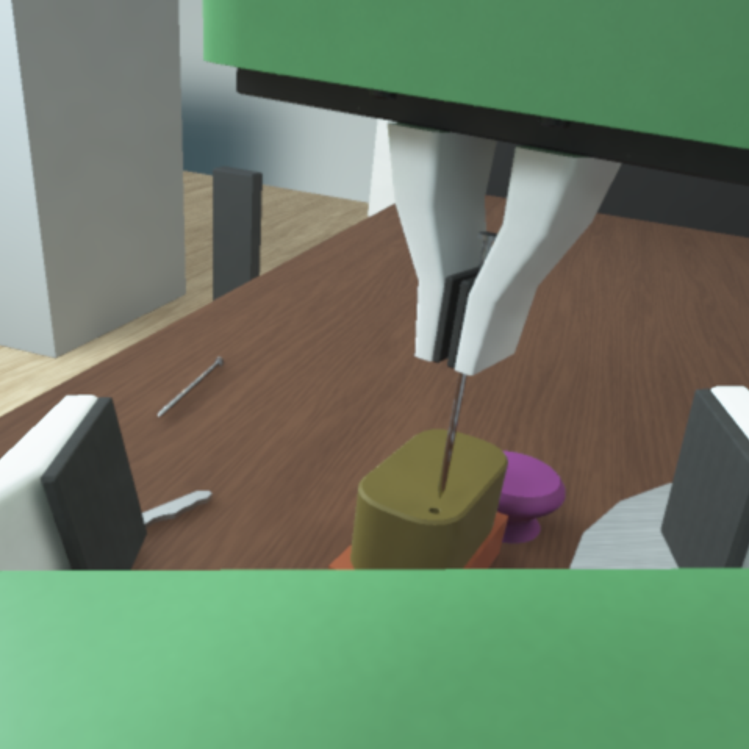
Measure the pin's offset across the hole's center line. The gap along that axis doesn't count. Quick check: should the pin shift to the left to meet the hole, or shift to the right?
It should shift to the left.
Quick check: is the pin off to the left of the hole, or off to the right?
It's off to the right.
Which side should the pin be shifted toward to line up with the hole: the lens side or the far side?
the lens side
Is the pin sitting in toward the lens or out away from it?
out
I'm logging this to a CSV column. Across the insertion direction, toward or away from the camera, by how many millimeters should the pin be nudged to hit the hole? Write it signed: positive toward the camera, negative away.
1.9
